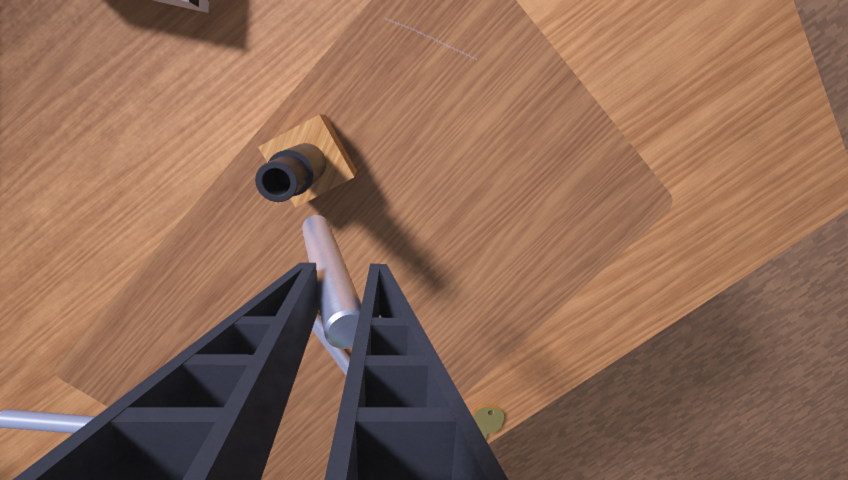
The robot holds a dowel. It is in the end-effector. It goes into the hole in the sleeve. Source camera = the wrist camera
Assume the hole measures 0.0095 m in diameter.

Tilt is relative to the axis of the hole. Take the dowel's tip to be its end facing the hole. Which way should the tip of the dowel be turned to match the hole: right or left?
Right

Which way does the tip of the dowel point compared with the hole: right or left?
Left

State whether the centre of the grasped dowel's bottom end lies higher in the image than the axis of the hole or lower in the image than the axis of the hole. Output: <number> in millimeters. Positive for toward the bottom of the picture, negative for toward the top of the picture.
11.2

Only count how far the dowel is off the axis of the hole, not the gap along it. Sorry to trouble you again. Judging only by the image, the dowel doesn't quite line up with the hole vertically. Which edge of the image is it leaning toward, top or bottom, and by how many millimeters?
Bottom, 11.2 mm

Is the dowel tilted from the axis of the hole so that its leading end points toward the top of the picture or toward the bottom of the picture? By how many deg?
up, 4.0 deg

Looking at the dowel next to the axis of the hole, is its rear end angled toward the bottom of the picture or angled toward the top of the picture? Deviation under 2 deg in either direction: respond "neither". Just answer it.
down

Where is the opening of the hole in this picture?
(276, 182)

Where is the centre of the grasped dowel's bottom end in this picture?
(316, 227)

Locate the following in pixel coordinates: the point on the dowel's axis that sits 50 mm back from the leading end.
(339, 303)

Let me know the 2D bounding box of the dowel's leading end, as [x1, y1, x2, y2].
[304, 216, 327, 237]

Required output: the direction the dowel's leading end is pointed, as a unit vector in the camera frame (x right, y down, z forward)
[-0.33, -0.35, 0.88]

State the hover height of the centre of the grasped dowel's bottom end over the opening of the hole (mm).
20.4 mm

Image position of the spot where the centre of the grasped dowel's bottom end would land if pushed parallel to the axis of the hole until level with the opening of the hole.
(324, 212)

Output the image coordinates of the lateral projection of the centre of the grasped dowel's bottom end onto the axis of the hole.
(259, 193)
